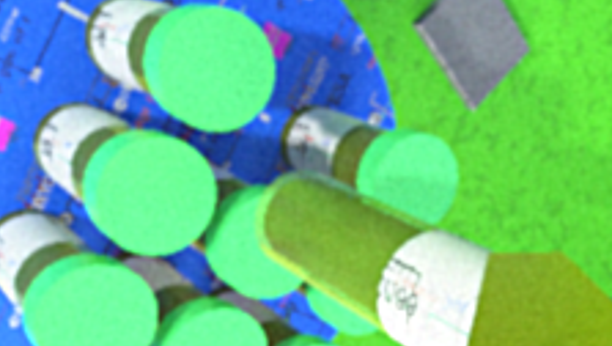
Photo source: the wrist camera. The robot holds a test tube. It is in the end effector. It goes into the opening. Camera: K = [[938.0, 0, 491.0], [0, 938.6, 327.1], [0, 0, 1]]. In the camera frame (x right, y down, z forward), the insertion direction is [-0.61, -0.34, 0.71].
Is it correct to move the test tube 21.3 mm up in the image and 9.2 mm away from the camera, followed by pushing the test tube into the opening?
Yes. It's already straight, so go ahead.
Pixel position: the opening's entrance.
(228, 94)
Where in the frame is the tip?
(298, 217)
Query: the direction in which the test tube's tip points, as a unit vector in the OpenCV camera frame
[-0.61, -0.34, 0.71]
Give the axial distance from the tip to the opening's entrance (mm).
78.4
